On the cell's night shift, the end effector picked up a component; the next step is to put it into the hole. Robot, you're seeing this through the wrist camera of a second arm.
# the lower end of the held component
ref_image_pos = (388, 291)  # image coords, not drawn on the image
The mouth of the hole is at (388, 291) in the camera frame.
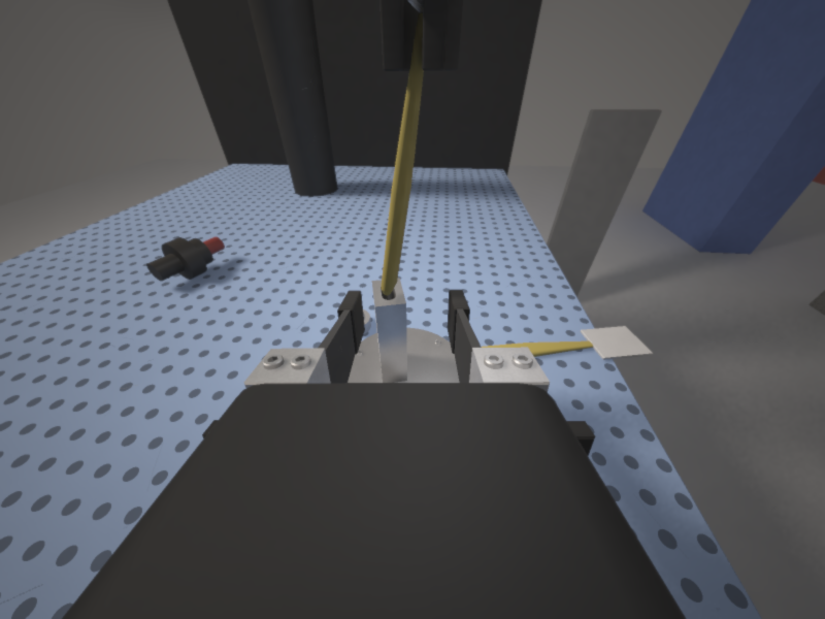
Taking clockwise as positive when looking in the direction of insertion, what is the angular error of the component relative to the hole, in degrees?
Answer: 27°
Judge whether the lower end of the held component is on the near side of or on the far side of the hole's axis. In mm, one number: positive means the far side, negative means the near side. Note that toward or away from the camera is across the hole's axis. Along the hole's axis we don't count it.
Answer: -6.0
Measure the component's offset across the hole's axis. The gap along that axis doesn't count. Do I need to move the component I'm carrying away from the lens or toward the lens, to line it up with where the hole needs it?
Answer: I need to move it away from the lens.
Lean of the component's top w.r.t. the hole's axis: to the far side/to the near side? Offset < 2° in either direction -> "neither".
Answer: neither
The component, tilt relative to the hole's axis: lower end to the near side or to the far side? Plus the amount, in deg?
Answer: Near side, 1°
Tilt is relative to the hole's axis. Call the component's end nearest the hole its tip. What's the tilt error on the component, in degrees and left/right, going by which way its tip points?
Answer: 9° left
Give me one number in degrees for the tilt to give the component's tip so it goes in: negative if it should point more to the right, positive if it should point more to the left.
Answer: -9°
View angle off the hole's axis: 54°
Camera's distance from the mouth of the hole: 15.7 cm
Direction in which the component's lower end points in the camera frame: [-0.15, 0.79, 0.59]
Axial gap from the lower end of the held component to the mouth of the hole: 4.5 mm
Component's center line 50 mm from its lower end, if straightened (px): (382, 192)
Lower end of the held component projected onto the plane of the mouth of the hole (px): (388, 298)
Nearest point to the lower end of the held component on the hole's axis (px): (387, 284)
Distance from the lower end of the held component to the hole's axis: 6.0 mm
